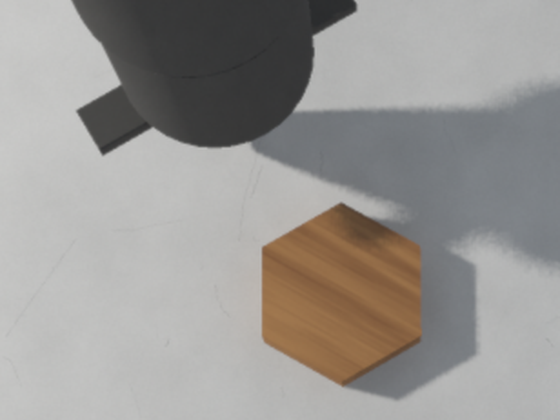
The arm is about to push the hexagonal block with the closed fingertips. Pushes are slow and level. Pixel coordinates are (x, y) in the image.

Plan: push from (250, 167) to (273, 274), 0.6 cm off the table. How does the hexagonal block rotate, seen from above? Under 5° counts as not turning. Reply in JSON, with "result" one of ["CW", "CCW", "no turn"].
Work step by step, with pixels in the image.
In the image, it goes mostly down.
The center of mass is at (342, 294).
The push's line passes left of the center of mass.
Pushing down, left of the center of mass, turns it counterclockwise.
Answer: {"result": "CCW"}
